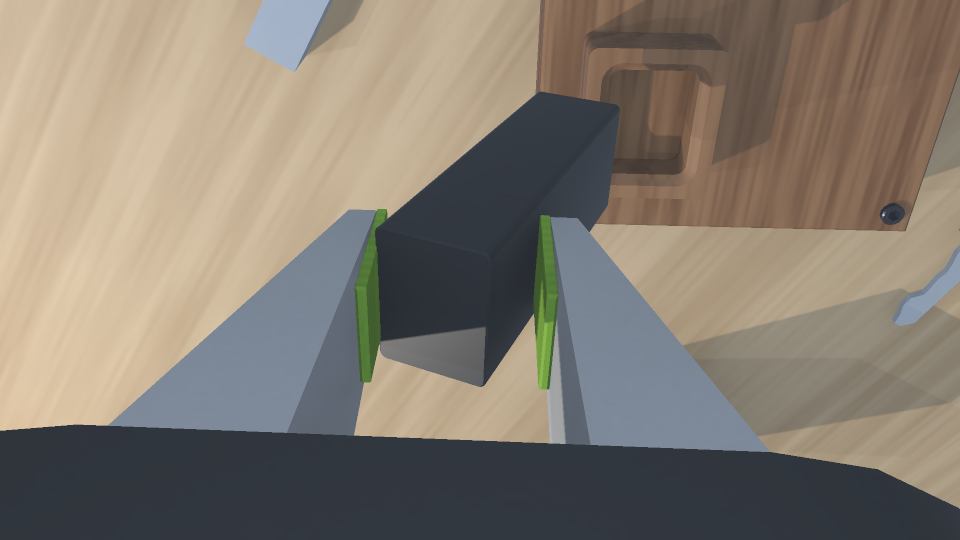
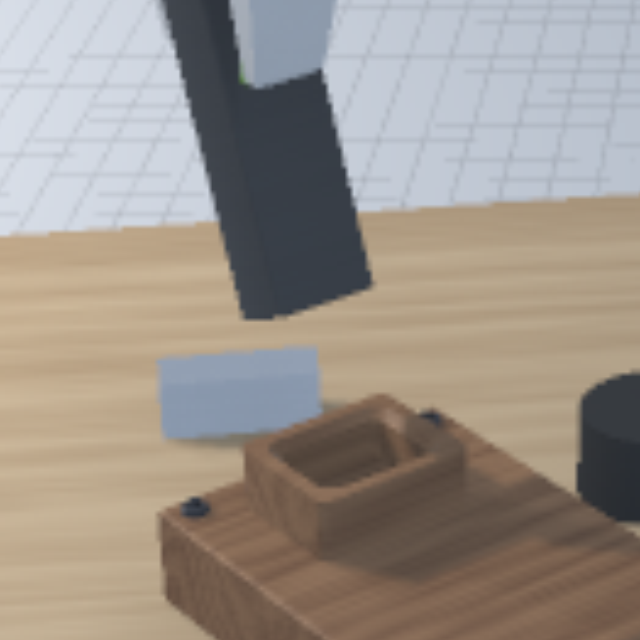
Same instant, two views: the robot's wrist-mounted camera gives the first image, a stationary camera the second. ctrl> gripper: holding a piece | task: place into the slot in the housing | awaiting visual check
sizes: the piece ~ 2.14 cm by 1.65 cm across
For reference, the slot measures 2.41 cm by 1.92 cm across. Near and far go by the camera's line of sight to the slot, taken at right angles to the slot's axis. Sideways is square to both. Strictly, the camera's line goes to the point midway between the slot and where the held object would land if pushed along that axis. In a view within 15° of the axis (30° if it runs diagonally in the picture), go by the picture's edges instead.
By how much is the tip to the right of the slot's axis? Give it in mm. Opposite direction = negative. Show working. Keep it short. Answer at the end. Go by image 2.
Tip at [308, 304], slot at [353, 446]
Gap along the axis ≈ 21.3 mm
Pushed straight in, it lands at [313, 405]
Its miss has a component of 39.1 px left
Scale that way ≈ 5.14 px/mm
Offset = 39.1 / 5.14 = 7.6 mm
=> -7.6
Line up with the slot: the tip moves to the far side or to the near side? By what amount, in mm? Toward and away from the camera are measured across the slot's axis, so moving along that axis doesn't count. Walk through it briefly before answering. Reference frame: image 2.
Image 2: tip at [308, 304], slot at [353, 446]
Image 1: tip at [572, 150], slot at [650, 127]
Let g be the gap along the axis, d the offset away from image 2's camera, and s the offset to the right in image 2
s ≈ -7.6 mm
In image 2 it looks 27.0 mm out along the axis: 0.88 g + 0.47 d = 27.0
In image 1 it looks -2.1 mm out along the axis: 0.4 g - 0.8 d - 0.44 s = -2.1
Solving: g = 21.3 mm, d = 17.5 mm
=> Near side, 17.5 mm
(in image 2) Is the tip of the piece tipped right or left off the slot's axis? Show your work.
Tip at [308, 304]
30 mm back along its center line: [269, 144]
If it were straight, that would be at [301, 151]
The difference has a component of 32.1 px left
At about 5.36 px/mm, that's 32.1 / 5.36 = 6.0 mm
Its rear end leans asin(6.0 / 30) = 12° that way, so its tip points right
=> Right
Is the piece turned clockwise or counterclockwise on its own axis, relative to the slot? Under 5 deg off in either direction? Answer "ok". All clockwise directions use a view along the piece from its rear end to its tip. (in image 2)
ok
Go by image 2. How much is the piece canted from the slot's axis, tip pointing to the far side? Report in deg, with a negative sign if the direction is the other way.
-19
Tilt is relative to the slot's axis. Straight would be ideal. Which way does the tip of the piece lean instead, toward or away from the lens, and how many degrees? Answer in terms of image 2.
Toward the lens, 19°
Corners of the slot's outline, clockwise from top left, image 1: [612, 72], [703, 74], [686, 178], [601, 176]
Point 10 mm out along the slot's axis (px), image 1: [658, 145]
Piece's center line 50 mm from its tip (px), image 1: [464, 272]
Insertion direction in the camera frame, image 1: [0.02, -0.52, 0.85]
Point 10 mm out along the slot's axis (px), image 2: [352, 398]
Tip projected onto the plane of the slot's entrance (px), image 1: [565, 111]
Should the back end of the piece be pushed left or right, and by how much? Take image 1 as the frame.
Right, 21°
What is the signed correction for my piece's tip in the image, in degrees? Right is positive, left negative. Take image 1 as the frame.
-21°
